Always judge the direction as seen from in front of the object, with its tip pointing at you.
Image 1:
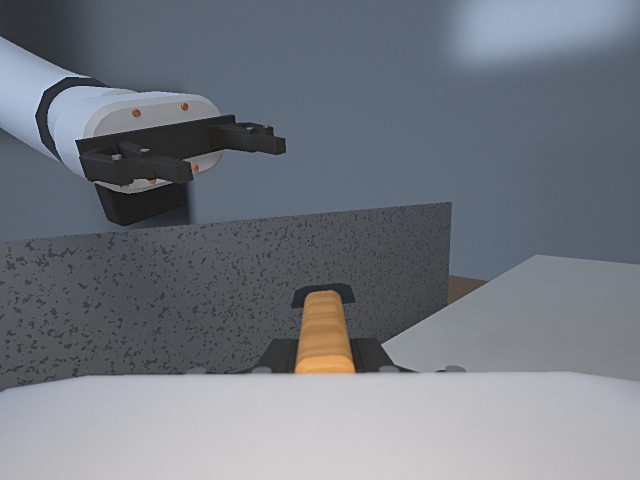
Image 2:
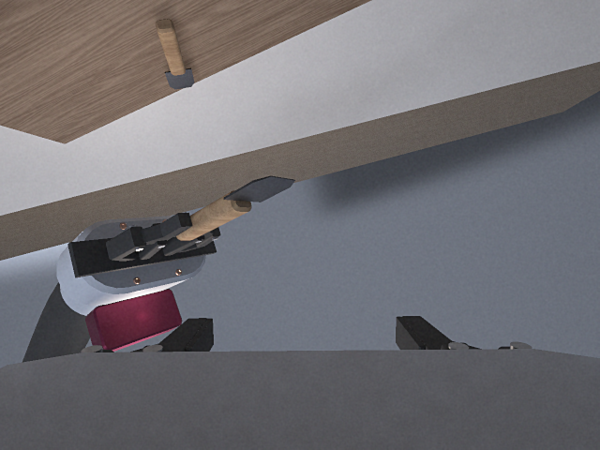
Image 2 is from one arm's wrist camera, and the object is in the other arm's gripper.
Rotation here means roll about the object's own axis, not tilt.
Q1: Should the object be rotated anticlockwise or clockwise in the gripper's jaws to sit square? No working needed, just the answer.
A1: anticlockwise
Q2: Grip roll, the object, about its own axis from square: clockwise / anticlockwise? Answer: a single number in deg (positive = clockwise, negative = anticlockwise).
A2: 5
